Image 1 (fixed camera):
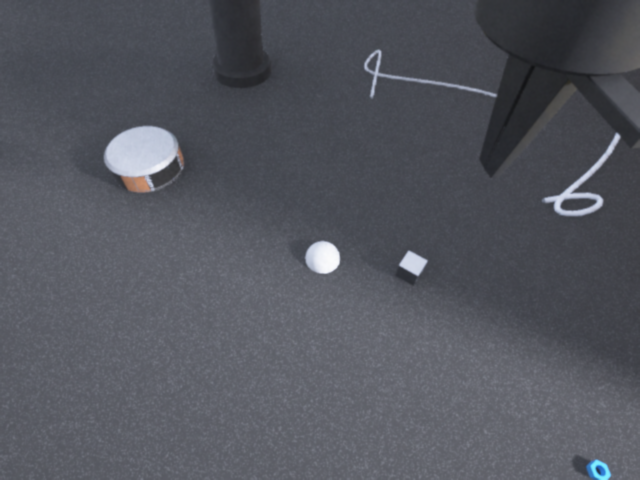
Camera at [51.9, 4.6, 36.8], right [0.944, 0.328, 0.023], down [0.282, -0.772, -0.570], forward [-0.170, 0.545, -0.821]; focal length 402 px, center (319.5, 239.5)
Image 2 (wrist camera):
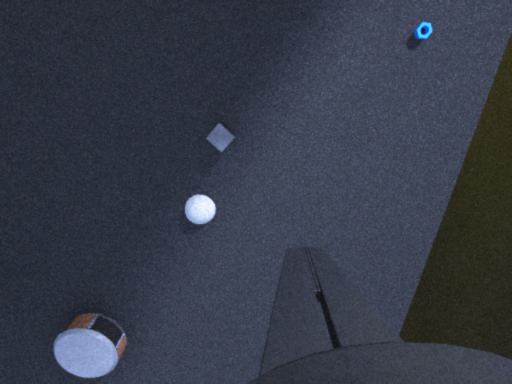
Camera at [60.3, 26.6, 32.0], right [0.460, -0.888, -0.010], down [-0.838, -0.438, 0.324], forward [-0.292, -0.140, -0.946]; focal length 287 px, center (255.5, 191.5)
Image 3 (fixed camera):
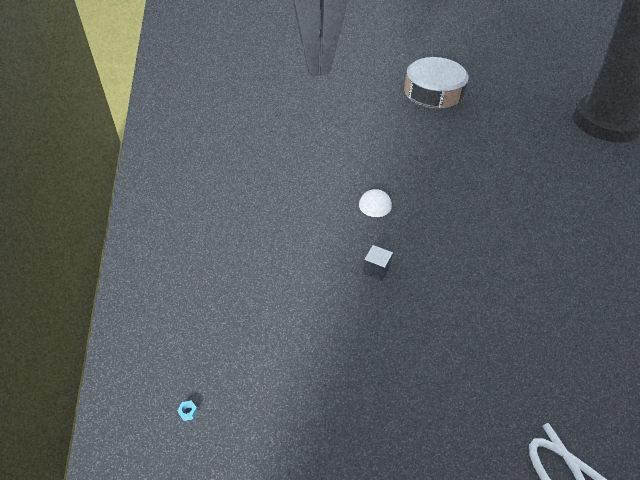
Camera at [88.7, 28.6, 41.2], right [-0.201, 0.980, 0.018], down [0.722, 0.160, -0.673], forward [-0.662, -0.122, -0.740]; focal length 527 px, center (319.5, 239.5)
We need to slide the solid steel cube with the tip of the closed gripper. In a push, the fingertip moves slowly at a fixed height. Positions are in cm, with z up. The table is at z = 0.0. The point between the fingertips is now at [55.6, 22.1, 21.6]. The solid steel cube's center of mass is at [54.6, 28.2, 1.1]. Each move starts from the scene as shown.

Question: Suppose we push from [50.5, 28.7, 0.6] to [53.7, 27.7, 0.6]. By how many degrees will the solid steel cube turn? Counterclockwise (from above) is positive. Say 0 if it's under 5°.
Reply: 30

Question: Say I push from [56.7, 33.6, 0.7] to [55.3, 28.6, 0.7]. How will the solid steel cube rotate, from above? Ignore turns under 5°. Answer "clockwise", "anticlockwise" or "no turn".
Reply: clockwise

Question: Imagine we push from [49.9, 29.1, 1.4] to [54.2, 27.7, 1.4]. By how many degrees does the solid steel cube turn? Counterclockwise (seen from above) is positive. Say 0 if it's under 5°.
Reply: 43

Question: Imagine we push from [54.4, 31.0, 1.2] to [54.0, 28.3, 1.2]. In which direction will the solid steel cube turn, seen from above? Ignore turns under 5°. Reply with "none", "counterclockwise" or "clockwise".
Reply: counterclockwise

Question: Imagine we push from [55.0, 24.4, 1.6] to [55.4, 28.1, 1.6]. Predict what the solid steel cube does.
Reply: It slides, and turns counterclockwise by about 50° (seen from above).

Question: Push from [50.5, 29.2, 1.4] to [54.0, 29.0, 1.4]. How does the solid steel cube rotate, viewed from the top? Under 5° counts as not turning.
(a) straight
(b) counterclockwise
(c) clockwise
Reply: c

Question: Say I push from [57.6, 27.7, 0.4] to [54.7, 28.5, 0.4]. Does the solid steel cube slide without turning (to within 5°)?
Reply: No

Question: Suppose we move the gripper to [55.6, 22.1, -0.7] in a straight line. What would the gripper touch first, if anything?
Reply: The table

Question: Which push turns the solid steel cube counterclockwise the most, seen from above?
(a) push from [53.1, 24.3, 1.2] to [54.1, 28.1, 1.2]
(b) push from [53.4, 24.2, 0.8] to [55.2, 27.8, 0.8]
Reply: (b)
